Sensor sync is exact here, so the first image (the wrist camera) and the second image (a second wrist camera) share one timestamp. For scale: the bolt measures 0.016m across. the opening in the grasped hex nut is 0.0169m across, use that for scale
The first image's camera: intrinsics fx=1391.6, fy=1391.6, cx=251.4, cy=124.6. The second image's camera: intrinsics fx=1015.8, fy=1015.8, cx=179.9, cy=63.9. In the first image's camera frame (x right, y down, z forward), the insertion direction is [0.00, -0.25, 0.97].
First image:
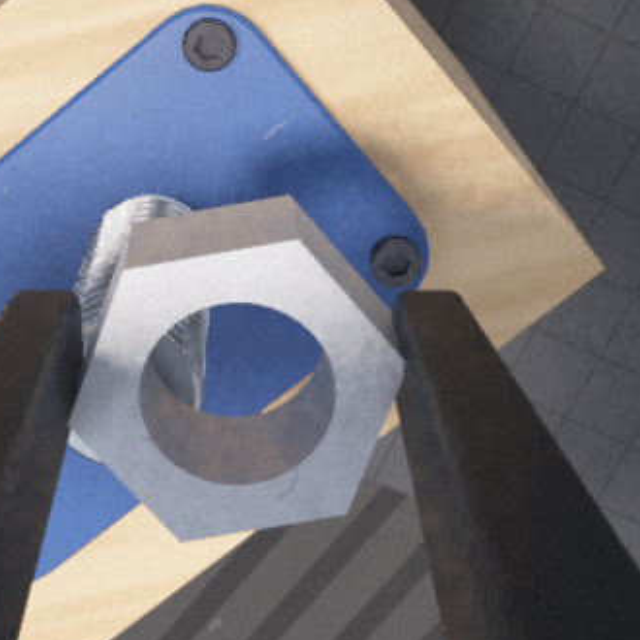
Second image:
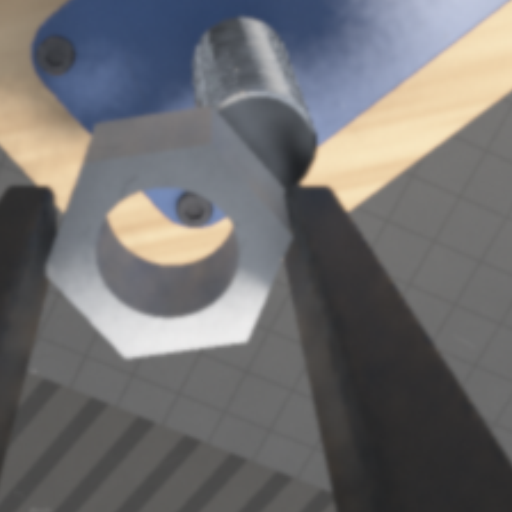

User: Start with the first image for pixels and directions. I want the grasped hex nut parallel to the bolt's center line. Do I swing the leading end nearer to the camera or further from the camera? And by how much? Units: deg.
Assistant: 1° nearer
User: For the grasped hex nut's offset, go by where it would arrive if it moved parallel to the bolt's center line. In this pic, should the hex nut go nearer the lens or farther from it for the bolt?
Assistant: Farther
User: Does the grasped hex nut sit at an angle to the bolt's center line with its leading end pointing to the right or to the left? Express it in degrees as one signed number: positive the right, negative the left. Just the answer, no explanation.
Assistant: -1
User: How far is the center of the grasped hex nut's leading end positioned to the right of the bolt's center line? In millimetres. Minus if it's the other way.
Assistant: 10.1
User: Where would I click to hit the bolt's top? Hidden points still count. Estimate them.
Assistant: (121, 397)
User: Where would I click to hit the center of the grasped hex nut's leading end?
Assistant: (235, 335)
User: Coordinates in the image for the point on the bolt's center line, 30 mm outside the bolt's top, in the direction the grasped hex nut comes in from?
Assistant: (85, 569)
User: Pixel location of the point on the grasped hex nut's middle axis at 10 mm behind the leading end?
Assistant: (237, 378)
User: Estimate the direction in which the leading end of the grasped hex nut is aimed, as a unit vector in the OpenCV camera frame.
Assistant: [-0.03, -0.23, 0.97]
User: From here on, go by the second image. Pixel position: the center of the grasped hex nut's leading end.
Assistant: (171, 205)
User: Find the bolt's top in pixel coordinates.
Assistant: (257, 148)
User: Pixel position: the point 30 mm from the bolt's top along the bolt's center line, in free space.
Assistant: (279, 253)
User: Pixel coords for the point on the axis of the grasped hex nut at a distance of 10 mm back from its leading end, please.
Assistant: (168, 240)
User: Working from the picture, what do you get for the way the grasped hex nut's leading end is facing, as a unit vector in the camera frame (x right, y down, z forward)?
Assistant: [0.03, -0.29, 0.96]
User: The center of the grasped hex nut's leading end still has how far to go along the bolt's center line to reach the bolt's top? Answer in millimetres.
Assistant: 1.6 mm
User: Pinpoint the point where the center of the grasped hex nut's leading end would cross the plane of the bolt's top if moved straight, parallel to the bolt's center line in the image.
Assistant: (171, 200)
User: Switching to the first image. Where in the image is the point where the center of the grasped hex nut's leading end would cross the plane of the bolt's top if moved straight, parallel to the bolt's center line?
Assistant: (235, 328)
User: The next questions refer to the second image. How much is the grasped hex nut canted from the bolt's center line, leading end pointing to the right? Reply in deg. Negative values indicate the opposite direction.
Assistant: 2
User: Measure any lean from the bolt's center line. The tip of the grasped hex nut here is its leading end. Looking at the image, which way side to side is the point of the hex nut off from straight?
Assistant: Right
